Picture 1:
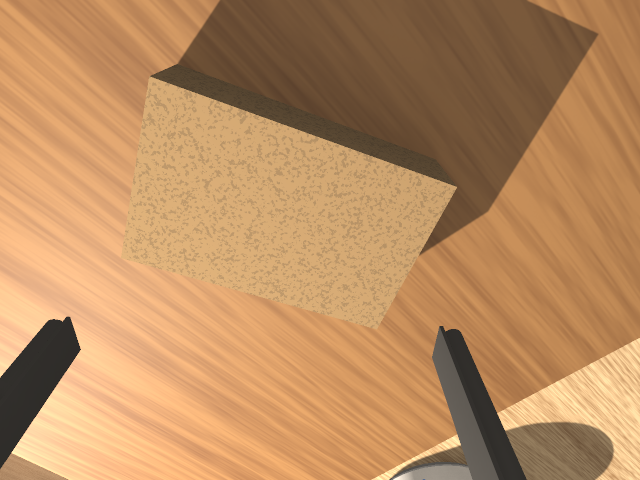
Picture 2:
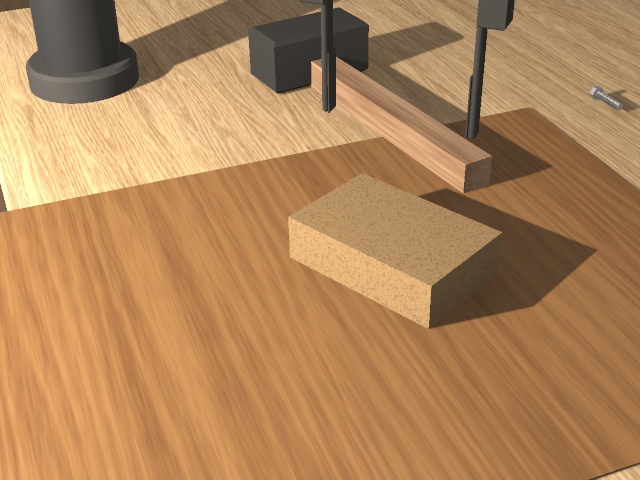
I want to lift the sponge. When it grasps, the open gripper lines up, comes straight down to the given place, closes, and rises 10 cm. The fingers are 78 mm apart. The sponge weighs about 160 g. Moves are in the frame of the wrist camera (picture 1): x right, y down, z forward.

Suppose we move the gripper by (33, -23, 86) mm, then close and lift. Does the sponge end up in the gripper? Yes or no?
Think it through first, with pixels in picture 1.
Open fingertips: (274, 232) and (458, 237)
Their height above the table: 7 mm
Way in: a finger hits the sponge at (269, 270).
Answer: No
